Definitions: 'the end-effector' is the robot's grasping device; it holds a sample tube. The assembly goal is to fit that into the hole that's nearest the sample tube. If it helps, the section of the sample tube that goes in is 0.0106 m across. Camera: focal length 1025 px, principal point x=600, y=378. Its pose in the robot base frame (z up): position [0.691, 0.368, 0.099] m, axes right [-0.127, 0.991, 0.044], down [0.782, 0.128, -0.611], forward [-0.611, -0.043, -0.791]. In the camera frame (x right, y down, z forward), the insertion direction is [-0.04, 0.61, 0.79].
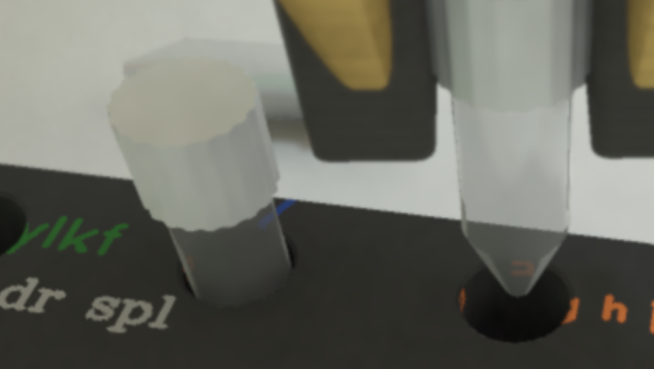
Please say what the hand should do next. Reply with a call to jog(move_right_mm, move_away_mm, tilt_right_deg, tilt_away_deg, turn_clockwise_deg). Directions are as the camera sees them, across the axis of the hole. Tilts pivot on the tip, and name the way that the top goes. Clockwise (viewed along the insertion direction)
jog(-0.3, 0.0, 0, 0, 0)
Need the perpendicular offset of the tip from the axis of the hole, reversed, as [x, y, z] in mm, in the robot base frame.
[0.1, -0.3, 0.0]
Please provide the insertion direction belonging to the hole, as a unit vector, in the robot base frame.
[0.00, 0.00, -1.00]
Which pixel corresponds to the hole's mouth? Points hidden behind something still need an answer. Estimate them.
x=515, y=297
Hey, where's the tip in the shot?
x=517, y=287
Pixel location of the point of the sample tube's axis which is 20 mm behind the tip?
x=513, y=134
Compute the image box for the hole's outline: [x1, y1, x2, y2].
[459, 258, 570, 340]
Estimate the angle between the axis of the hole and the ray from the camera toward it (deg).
42
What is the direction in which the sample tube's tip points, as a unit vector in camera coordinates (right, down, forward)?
[-0.04, 0.61, 0.79]
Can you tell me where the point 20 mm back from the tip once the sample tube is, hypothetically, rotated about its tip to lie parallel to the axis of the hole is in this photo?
x=513, y=134
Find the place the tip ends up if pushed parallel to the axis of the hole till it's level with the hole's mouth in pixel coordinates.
x=518, y=297
